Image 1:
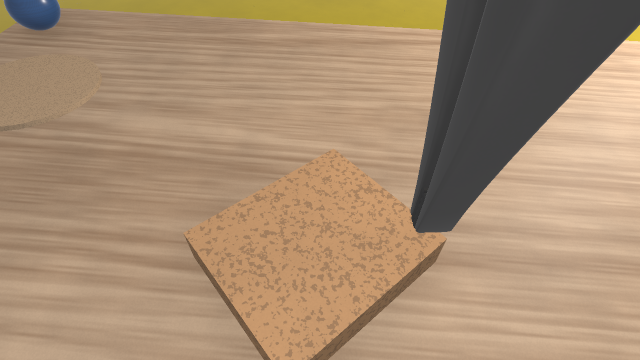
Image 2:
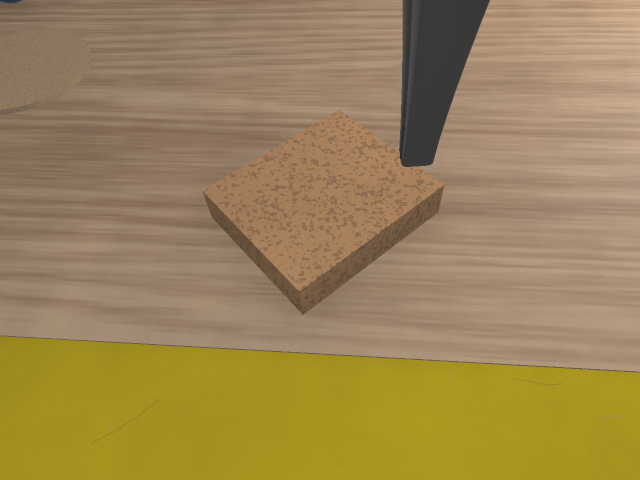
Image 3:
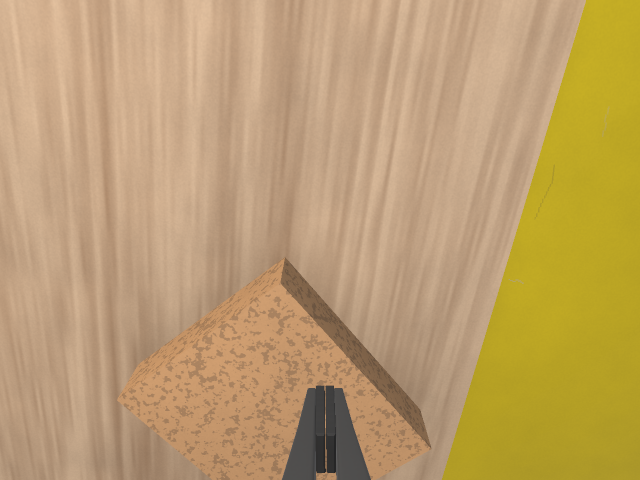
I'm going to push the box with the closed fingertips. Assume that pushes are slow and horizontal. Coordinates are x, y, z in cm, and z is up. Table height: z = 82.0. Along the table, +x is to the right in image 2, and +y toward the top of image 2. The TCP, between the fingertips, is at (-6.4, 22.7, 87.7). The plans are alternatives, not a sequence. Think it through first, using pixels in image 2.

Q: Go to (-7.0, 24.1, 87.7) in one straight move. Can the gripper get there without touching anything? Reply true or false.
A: Path of the gripper's tip: (415, 159) to (398, 137)
Height above the table: 5.7 cm to 5.7 cm
Nothing is in the way.
Answer: true

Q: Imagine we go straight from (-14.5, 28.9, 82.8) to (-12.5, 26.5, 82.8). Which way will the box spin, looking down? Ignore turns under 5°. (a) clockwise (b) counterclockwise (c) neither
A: Center of mass: (322, 201)
Path: (259, 149) to (291, 176)
The line of the push goes through the center of mass.
That leaves almost no lever to turn it.
Answer: c

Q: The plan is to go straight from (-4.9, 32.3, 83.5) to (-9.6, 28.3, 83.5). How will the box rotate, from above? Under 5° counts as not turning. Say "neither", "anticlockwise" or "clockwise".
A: Center of mass: (322, 201)
Path: (413, 98) to (339, 144)
Looking along the push, its line passes 2.4 cm right of the center of mass.
Pushing on the right turns it counterclockwise.
Answer: anticlockwise
